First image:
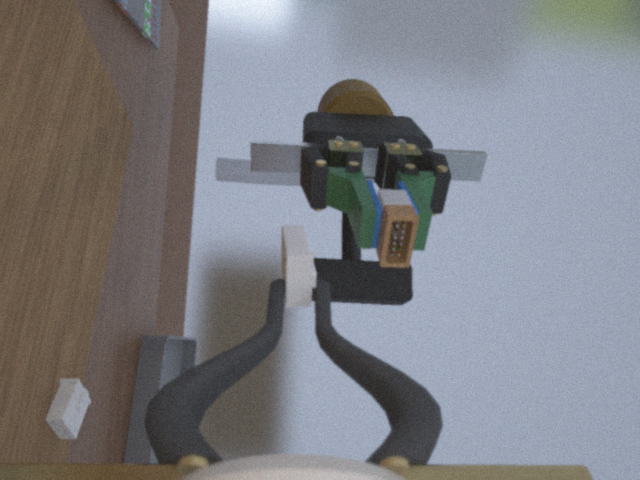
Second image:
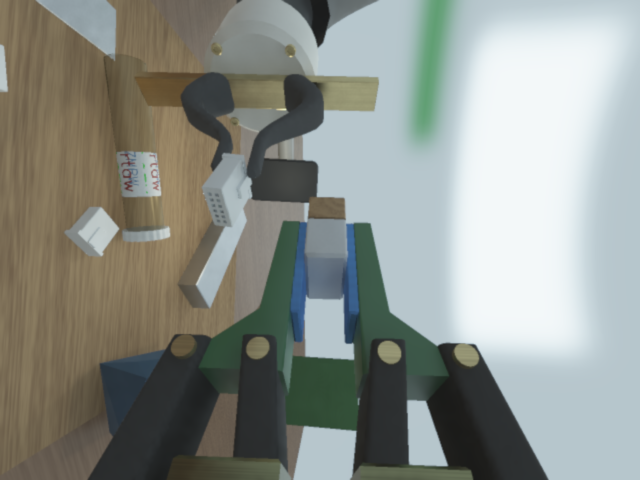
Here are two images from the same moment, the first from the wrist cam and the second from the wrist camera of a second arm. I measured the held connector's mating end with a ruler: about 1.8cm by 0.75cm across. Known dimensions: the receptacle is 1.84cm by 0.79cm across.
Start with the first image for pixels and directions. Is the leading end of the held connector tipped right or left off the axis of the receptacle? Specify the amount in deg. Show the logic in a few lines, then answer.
Leading end at (292, 247)
20 mm back along its center line: (299, 281)
If it were straight, that would be at (289, 281)
The difference has a component of 9.2 px right
At about 3.23 px/mm, that's 9.2 / 3.23 = 2.8 mm
Its back end leans asin(2.8 / 20) = 8° that way, so its leading end points left
So: left, 8 deg
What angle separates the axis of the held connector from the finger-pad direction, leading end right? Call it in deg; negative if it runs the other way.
-8
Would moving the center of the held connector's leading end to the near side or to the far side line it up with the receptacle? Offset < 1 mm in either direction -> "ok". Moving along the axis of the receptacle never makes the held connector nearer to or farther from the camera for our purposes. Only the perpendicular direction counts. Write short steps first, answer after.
Leading end at (292, 247), receptacle at (399, 242)
Gap along the axis ≈ 5.8 mm
Pushed straight in, it lands at (292, 238)
Its miss has a component of 20.4 px to the near side
Scale that way ≈ 2.35 px/mm
Offset = 20.4 / 2.35 = 8.7 mm
So: far side
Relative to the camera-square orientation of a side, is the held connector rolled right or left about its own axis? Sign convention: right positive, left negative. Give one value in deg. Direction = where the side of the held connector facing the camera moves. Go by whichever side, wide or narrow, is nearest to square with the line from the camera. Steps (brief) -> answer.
Across its leading end, its midline runs from (281, 247) to (302, 246)
Square to the camera, that would run from (281, 249) to (302, 245)
So it's rolled about 11° right
So: +11
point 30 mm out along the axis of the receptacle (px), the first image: (418, 293)
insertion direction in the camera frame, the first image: [-0.03, -0.51, 0.86]
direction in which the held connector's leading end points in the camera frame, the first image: [-0.17, -0.51, 0.85]
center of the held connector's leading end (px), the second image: (217, 208)
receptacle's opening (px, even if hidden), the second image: (326, 222)
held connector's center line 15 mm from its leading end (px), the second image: (233, 184)
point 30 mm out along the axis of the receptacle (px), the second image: (327, 172)
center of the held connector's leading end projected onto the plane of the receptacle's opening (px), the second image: (213, 219)
